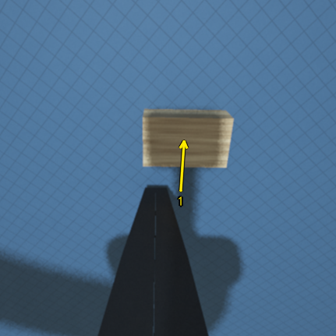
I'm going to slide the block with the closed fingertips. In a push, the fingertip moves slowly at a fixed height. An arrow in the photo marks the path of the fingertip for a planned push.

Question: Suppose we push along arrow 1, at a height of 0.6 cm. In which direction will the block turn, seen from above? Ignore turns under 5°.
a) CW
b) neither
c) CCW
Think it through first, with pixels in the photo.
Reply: The push goes from (180, 190) to (184, 141).
In the photo, it goes mostly up.
The center of mass is at (184, 138).
The push's line passes through the center of mass.
Pushing up, through the center of mass, slides it with almost no turn.
Answer: b
